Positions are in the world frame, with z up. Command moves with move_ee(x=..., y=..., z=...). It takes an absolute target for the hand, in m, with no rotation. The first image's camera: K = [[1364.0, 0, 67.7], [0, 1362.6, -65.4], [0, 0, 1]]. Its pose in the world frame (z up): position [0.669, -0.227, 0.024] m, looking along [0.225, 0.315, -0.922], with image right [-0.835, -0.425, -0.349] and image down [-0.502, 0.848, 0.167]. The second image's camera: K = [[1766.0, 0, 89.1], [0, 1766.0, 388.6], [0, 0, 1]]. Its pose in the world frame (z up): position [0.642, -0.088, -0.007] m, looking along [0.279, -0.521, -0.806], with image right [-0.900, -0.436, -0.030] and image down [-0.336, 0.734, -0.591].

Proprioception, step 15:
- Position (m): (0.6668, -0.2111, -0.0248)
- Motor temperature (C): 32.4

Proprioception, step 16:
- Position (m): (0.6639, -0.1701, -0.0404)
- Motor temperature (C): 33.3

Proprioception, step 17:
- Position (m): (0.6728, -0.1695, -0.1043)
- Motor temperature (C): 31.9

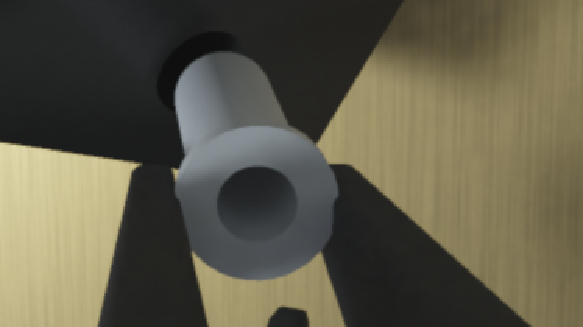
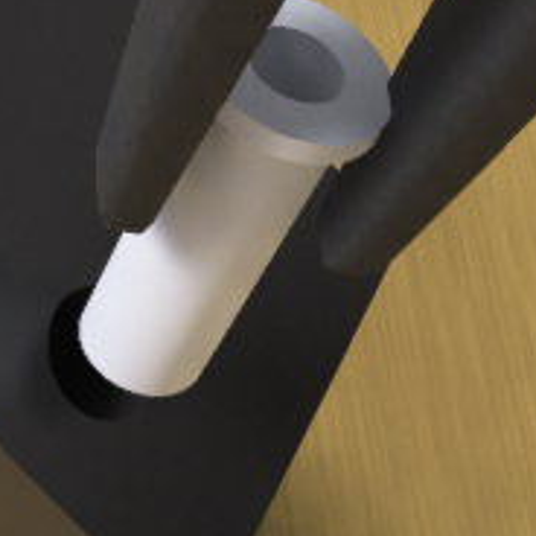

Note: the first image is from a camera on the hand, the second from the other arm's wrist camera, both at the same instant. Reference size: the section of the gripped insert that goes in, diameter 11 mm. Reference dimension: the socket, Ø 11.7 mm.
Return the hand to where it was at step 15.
move_ee(x=0.6668, y=-0.2111, z=-0.0248)

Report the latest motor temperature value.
31.9 C

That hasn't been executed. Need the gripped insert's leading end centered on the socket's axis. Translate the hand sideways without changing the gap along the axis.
move_ee(x=0.6728, y=-0.1694, z=-0.1043)
